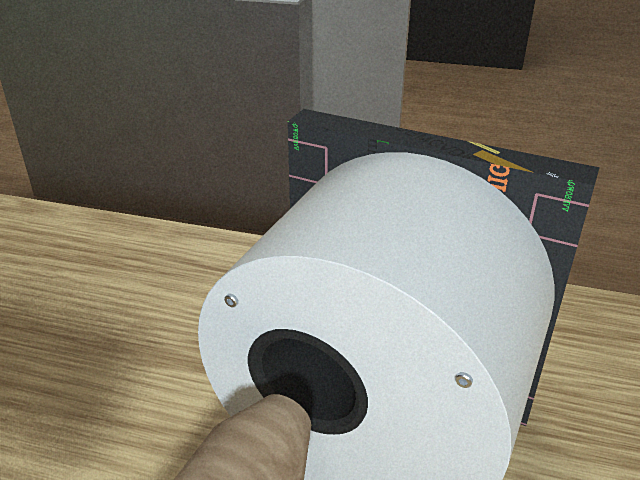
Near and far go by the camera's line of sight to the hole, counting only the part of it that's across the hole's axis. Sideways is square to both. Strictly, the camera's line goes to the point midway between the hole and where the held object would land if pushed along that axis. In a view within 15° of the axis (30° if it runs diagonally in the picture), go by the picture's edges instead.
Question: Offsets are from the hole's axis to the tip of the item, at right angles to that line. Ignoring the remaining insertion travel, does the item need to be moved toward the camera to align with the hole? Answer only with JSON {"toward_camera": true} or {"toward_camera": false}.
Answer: {"toward_camera": true}

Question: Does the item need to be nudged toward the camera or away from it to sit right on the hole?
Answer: Toward it

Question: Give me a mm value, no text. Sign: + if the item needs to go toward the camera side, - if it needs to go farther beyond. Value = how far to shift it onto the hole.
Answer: 1.3

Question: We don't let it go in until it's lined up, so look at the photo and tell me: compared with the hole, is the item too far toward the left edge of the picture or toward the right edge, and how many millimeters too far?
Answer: Toward the right edge, 0.7 mm

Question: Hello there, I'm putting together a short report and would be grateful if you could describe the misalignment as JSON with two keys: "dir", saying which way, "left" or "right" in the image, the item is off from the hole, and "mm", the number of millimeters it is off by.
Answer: {"dir": "right", "mm": 0.7}

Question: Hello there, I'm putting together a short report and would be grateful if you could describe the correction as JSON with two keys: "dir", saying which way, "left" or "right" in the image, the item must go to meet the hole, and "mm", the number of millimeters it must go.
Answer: {"dir": "left", "mm": 0.7}
